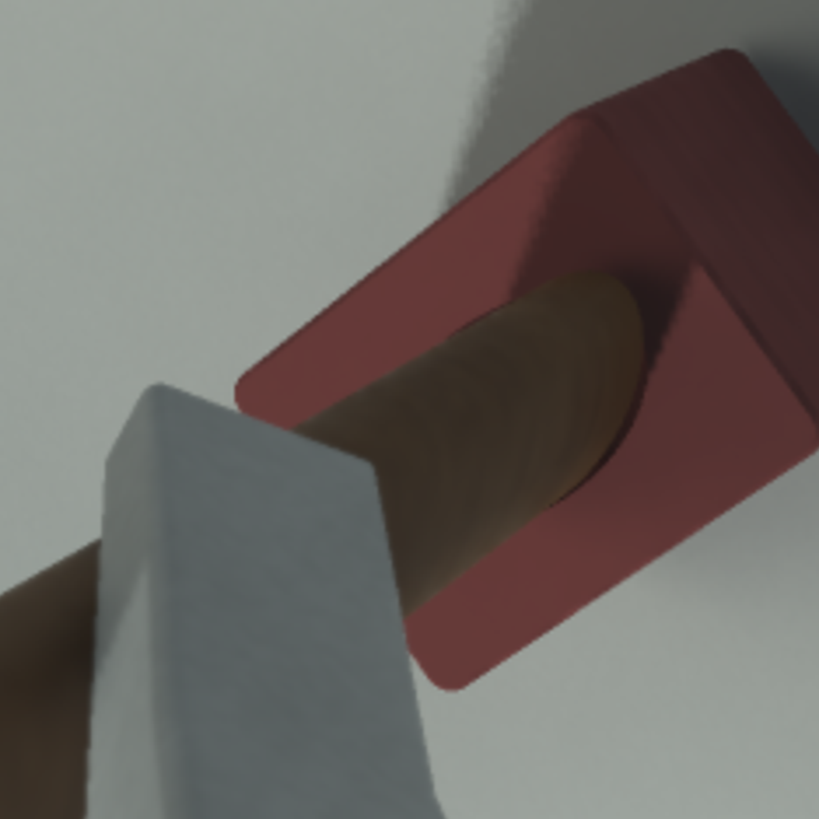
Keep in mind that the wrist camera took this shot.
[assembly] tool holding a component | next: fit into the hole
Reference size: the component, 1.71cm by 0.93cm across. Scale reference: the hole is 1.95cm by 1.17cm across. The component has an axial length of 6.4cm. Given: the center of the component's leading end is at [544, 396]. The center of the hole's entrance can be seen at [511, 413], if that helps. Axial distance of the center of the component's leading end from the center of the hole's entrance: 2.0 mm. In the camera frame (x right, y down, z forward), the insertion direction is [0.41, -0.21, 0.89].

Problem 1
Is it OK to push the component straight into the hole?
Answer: Not yet. Roll the component 19 degrees clockwise, as seen from its back end. Move the component 3.0 mm left and 2.0 mm down in the image. Then push it straight in.
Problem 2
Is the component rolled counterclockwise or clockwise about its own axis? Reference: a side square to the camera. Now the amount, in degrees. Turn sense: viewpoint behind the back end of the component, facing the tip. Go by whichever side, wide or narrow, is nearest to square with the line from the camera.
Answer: 21 degrees counterclockwise
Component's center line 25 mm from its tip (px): [345, 531]
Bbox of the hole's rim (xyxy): [382, 292, 646, 531]
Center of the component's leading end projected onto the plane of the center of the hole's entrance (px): [558, 387]
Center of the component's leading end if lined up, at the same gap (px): [497, 423]
